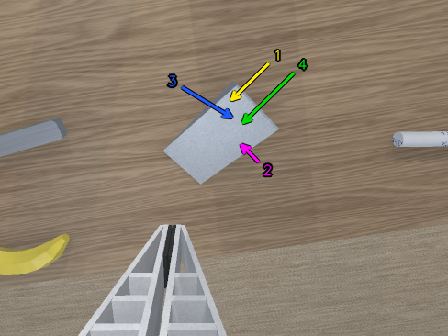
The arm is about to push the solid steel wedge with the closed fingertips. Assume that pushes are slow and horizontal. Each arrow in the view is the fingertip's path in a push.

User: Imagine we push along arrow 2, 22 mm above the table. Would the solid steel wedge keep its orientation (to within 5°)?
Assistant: Yes
